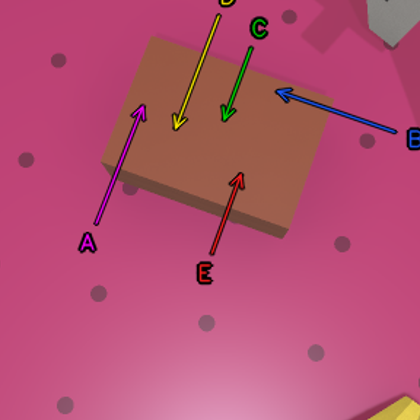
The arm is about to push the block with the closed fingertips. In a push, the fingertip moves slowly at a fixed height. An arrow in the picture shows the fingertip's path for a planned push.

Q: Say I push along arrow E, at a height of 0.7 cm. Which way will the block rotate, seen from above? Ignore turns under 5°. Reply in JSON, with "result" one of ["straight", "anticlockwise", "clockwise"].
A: {"result": "anticlockwise"}
